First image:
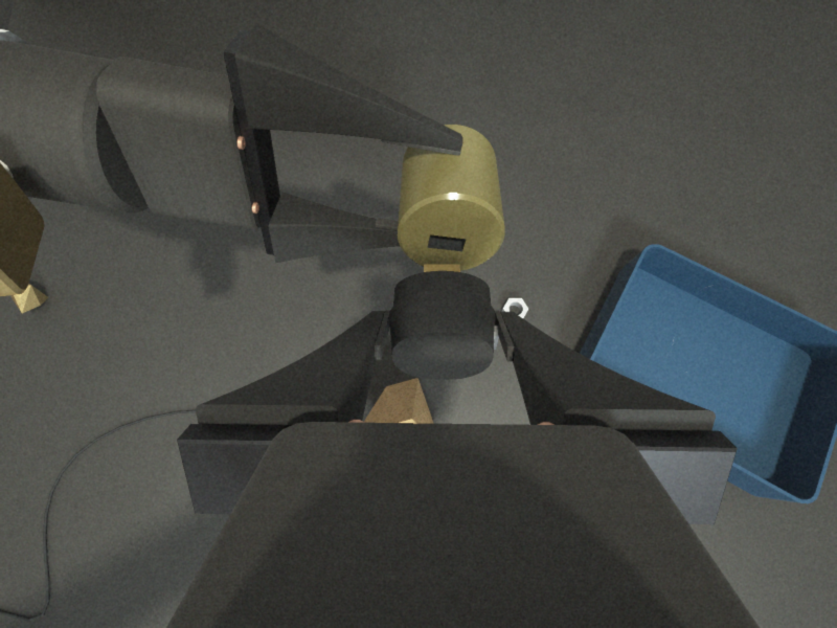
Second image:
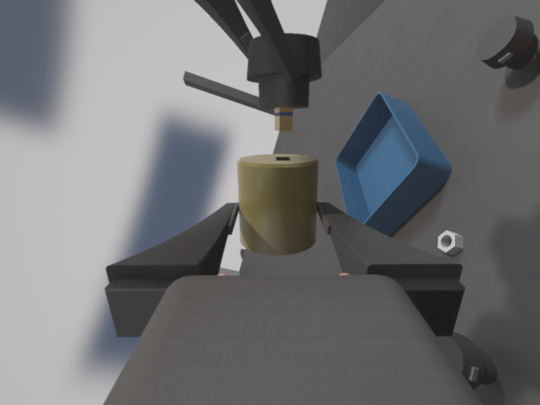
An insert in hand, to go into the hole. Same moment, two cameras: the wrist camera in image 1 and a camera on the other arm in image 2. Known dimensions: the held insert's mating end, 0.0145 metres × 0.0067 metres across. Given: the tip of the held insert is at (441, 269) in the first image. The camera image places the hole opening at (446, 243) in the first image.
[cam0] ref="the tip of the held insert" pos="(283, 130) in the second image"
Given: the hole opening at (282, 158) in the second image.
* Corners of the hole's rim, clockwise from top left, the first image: (430, 234), (466, 239), (462, 251), (427, 247)
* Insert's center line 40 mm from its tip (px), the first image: (442, 354)
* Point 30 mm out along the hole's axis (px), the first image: (447, 298)
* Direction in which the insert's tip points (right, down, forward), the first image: [0.02, -0.82, 0.58]
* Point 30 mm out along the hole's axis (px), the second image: (283, 101)
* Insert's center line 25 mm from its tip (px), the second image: (283, 80)
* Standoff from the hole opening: 15.2 mm
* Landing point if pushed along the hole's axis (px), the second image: (283, 159)
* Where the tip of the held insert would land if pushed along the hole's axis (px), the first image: (441, 242)

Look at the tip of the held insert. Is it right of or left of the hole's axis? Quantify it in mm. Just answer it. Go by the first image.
Left, 2.2 mm

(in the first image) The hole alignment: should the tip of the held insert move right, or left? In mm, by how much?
Right, 2.2 mm

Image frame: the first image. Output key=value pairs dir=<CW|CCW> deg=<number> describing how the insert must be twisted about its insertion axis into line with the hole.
dir=CW deg=9
